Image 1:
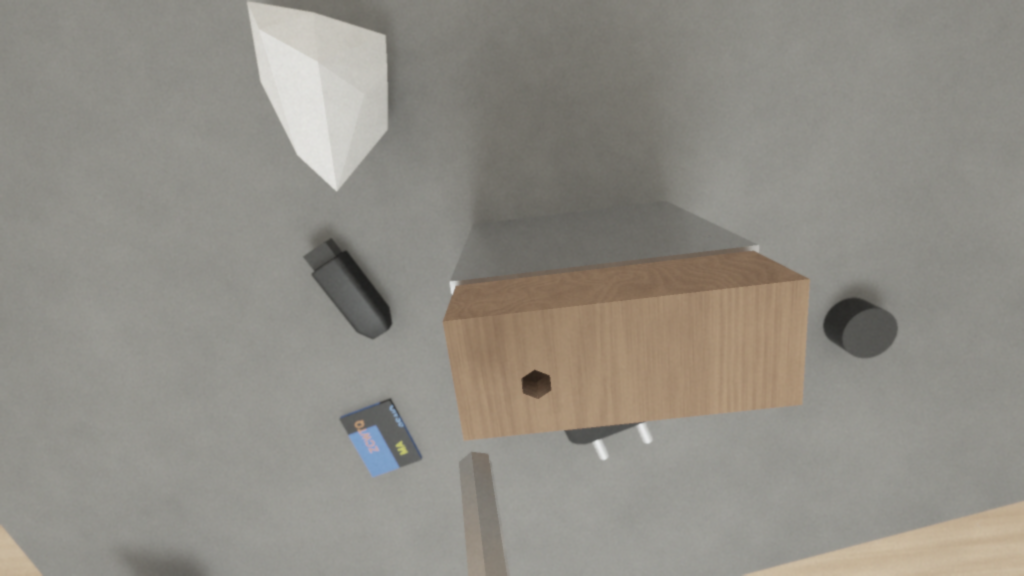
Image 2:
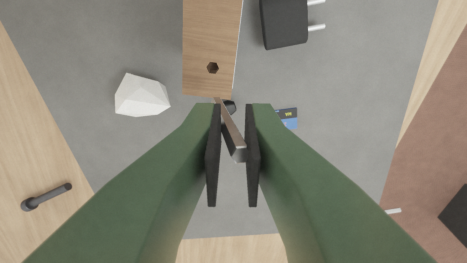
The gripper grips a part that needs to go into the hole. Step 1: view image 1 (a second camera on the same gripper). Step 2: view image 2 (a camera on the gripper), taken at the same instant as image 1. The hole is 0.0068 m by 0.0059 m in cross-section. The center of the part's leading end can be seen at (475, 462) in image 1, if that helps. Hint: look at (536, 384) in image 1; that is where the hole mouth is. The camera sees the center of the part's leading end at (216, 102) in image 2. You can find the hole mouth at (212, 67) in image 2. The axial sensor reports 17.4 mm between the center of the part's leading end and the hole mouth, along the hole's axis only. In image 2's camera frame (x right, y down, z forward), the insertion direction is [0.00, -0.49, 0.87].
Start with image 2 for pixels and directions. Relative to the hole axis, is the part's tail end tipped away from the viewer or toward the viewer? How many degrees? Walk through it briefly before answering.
Leading end at (216, 102)
50 mm back along its center line: (238, 148)
If it were straight, that would be at (205, 166)
The difference has a component of 22.6 px toward the viewer
At about 2.81 px/mm, that's 22.6 / 2.81 = 8.0 mm
Its tail end leans asin(8.0 / 50) = 9° that way, so its leading end points away from the viewer
Final answer: toward, 9°
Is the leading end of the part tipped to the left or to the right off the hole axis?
left
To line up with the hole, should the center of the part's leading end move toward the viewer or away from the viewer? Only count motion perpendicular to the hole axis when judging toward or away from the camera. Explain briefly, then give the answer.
Image 2: leading end at (216, 102), hole at (212, 67)
Image 1: leading end at (475, 462), hole at (536, 384)
Let g be the gap along the axis, d the offset away from image 2's camera, and s the offset to the right in image 2
s ≈ 5.9 mm
In image 2 it looks 14.6 mm out along the axis: 0.26 g + 0.96 d - 0.09 s = 14.6
In image 1 it looks 12.3 mm out along the axis: 0.48 g - 0.11 d + 0.87 s = 12.3
Solving: g = 17.5 mm, d = 11.0 mm
Final answer: toward
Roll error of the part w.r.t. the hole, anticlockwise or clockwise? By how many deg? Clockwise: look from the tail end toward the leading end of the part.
anticlockwise, 6°
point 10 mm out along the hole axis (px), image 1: (538, 411)
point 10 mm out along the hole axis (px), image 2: (211, 73)
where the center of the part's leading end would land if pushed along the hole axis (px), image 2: (218, 90)
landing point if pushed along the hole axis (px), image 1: (481, 408)
